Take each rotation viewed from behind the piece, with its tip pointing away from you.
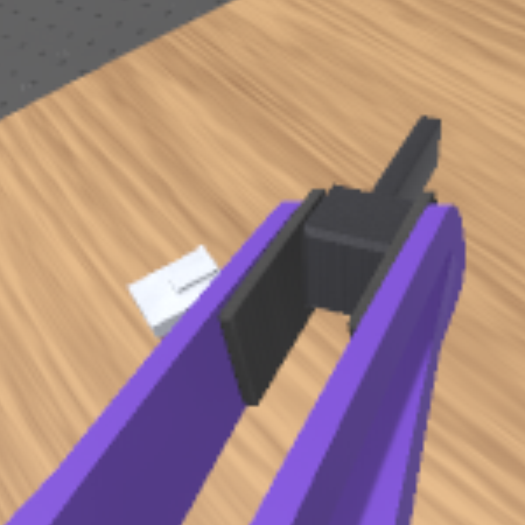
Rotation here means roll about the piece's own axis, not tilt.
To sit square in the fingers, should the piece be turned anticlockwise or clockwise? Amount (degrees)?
Anticlockwise, 12°
